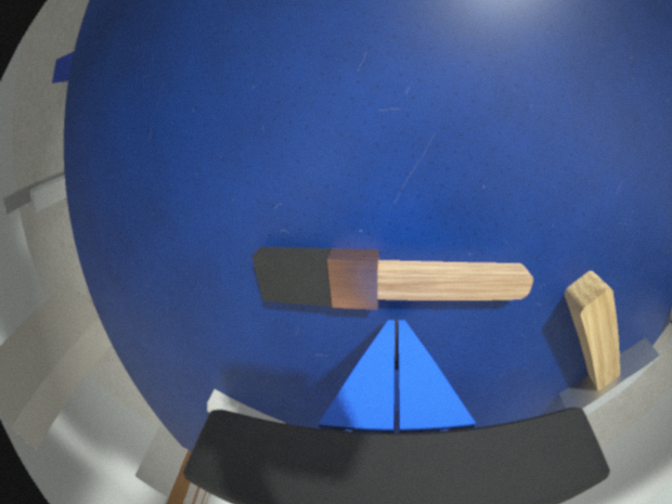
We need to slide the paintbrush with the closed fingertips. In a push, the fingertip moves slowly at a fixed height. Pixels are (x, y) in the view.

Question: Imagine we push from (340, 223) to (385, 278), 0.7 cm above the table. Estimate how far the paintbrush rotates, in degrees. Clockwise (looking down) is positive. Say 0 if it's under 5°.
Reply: 0
